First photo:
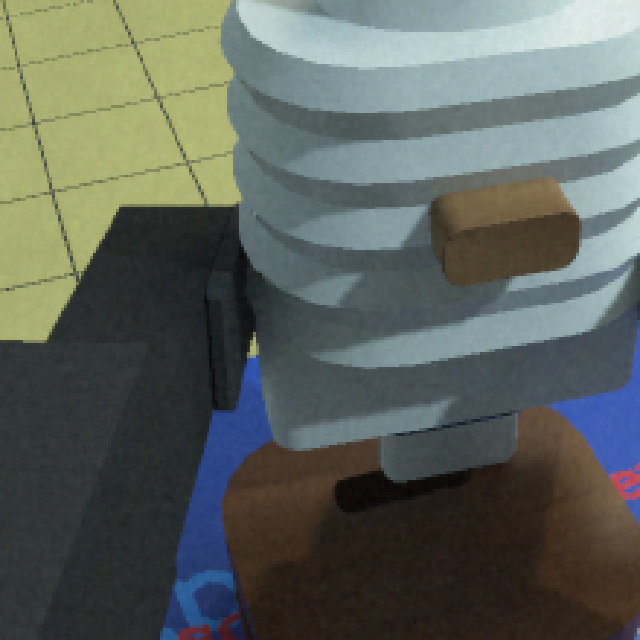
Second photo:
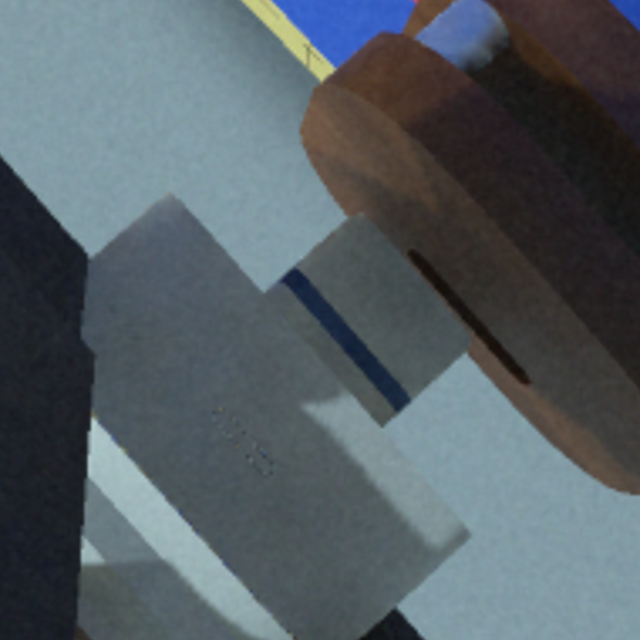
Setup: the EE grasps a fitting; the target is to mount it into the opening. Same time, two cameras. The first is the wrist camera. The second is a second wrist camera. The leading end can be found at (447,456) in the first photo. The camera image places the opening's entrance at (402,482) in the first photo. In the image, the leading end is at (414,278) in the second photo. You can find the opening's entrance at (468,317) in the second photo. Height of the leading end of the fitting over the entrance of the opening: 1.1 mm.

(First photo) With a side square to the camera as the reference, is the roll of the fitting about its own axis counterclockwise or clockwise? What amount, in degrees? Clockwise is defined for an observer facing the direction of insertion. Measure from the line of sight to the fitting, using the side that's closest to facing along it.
16 deg counterclockwise
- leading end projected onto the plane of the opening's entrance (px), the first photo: (447,462)

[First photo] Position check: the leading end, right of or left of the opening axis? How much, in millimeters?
5.0 mm right
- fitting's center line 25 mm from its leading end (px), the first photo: (450,287)
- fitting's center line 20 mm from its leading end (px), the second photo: (245,429)

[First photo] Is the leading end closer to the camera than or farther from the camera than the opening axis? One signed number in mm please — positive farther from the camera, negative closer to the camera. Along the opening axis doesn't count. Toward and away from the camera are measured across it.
+3.1
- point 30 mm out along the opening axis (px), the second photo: (213,548)
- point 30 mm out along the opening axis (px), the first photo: (399,276)

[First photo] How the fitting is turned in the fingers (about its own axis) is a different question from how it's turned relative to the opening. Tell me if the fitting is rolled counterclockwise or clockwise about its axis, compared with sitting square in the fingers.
counterclockwise

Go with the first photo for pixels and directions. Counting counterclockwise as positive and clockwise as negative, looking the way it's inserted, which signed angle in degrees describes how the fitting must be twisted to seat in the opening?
5°

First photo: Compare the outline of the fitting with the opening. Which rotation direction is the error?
Clockwise
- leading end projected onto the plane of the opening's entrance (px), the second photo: (422,269)
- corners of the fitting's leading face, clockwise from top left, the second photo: (353,217), (363,211), (475,340), (461,341)
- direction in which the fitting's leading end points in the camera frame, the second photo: [0.75, -0.66, 0.04]
